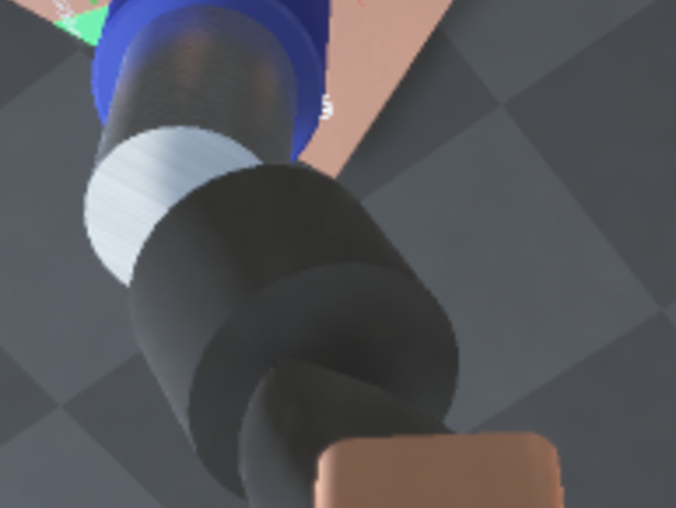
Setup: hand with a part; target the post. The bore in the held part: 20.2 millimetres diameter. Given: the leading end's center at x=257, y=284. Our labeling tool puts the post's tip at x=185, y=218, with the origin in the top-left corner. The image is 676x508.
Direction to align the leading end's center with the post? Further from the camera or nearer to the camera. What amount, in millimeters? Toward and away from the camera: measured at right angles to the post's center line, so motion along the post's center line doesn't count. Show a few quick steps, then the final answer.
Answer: Leading end at x=257, y=284, post at x=185, y=218
Gap along the axis ≈ 8.3 mm
Pushed straight on, it lands at x=261, y=241
Its miss has a component of 10.9 px further from the camera
Scale that way ≈ 9.39 px/mm
Offset = 10.9 / 9.39 = 1.2 mm
Answer: 1.2 mm nearer
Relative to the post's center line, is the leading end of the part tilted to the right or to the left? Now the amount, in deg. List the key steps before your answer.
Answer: Leading end at x=257, y=284
20 mm back along its center line: x=328, y=394
If it were straight, that would be at x=243, y=401
The difference has a component of 83.0 px to the right
At about 11.95 px/mm, that's 83.0 / 11.95 = 6.9 mm
Its rear end leans asin(6.9 / 20) = 20° that way, so its leading end points to the left
Answer: 20° left
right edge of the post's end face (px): x=283, y=233
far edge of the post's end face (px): x=173, y=303
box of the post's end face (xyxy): [85, 127, 284, 304]
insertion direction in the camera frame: [-0.03, -0.56, 0.83]
